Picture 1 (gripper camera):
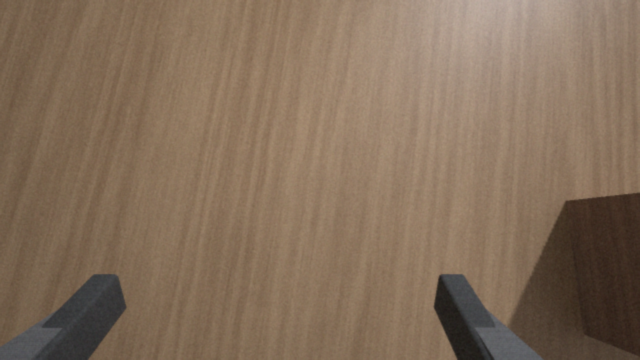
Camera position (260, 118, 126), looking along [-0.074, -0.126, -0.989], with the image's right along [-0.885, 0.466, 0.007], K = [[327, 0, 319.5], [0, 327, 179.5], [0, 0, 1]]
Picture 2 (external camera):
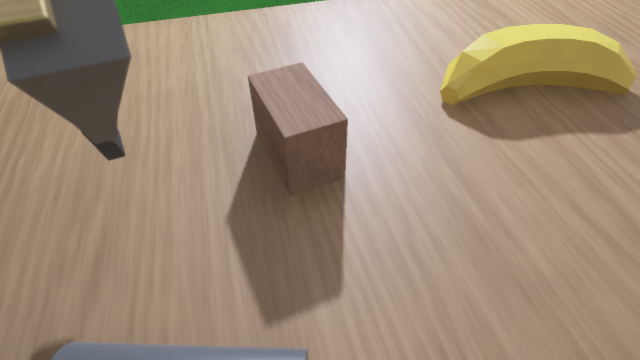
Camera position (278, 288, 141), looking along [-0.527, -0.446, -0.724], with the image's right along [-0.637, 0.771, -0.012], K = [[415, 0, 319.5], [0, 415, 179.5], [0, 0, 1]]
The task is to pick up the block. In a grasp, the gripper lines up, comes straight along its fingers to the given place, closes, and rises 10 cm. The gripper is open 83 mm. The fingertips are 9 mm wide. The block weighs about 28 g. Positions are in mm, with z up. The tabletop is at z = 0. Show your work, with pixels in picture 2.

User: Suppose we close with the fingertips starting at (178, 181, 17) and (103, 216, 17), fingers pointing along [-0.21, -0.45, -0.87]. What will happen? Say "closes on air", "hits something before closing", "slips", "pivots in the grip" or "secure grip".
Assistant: Open fingertips: (282, 137) and (432, 91)
Their height above the table: 17 mm
Way in: a finger hits the block at (280, 131).
Answer: hits something before closing
